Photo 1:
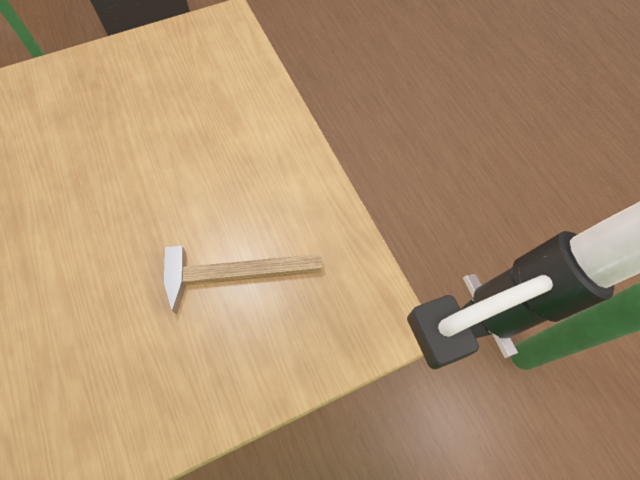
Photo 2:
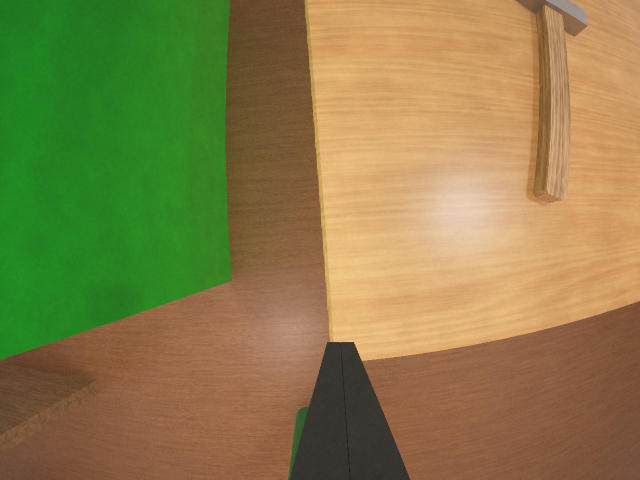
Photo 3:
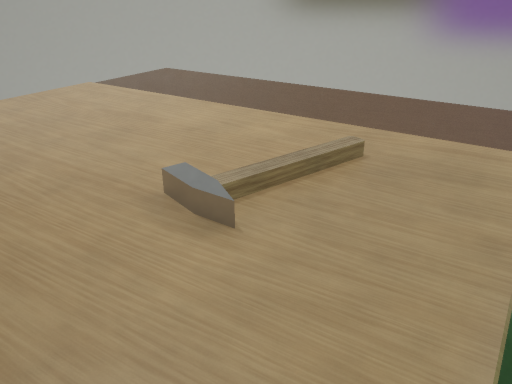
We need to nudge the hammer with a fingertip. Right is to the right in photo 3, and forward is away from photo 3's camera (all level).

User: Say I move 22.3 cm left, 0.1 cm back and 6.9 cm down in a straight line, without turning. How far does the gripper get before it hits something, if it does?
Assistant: About 19.6 cm
